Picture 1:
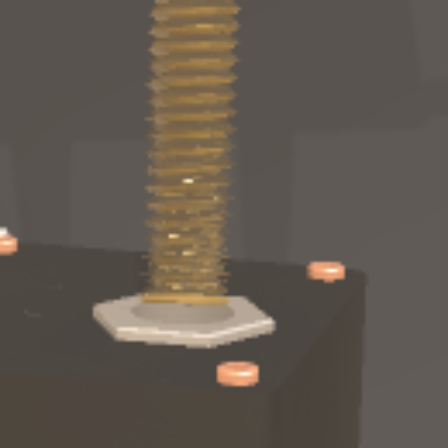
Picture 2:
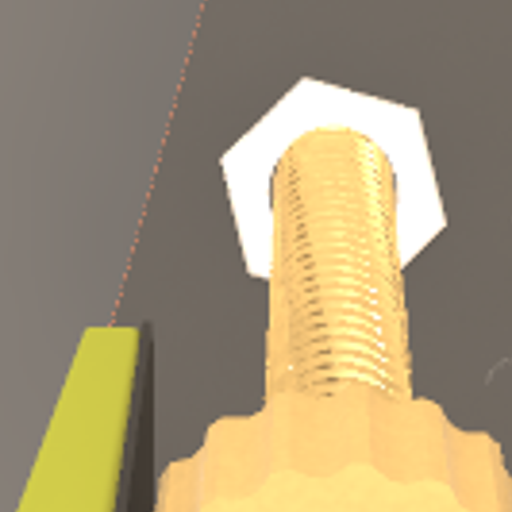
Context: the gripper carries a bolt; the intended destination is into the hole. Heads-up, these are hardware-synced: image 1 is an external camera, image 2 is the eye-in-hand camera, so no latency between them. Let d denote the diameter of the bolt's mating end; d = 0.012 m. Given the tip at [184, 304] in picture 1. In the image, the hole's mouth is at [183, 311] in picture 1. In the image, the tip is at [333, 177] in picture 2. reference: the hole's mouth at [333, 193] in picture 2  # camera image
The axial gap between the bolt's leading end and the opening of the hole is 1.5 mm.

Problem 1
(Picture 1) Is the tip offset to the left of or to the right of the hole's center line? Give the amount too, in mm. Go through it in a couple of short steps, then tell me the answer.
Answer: Tip at [184, 304], hole at [183, 311]
Gap along the axis ≈ 1.5 mm
Pushed straight in, it lands at [184, 315]
Its miss has a component of 1.1 px right
Scale that way ≈ 7.77 px/mm
Offset = 1.1 / 7.77 = 0.1 mm
Final answer: 0.1 mm right
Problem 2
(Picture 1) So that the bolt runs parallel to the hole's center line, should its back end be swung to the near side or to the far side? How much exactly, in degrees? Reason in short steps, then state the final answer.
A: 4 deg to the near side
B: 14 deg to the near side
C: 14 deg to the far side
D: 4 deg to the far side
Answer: If it were straight, the bolt would be seen about 76° from end-on
It's seen about 90° from end-on
Its back end leans 90 - 76 = 14° to the far side, so its tip points to the near side
Final answer: B
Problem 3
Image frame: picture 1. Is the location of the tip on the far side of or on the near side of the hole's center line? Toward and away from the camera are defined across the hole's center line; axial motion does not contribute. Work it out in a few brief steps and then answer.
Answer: Tip at [184, 304], hole at [183, 311]
Gap along the axis ≈ 1.5 mm
Pushed straight in, it lands at [184, 315]
Its miss has a component of 3.6 px to the near side
Scale that way ≈ 1.93 px/mm
Offset = 3.6 / 1.93 = 1.9 mm
Final answer: Near side
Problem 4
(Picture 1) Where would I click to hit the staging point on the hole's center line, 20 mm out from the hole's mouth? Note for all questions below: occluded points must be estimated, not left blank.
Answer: [187, 160]
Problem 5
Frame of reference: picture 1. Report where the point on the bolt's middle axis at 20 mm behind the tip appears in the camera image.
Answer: [190, 149]
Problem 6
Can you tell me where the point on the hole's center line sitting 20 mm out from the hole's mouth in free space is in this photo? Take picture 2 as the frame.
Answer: [339, 228]
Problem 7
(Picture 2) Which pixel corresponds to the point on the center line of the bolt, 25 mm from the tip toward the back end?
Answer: [336, 289]
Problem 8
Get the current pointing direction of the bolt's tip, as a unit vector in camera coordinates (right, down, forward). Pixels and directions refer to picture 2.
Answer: [0.04, -0.23, 0.97]
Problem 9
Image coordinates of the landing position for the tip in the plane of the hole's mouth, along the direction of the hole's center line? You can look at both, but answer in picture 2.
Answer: [332, 174]
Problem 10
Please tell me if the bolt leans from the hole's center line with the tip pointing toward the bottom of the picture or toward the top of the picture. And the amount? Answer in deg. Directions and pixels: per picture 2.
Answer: 14 deg up
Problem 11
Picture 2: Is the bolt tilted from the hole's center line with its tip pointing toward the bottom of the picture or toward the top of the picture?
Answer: Up
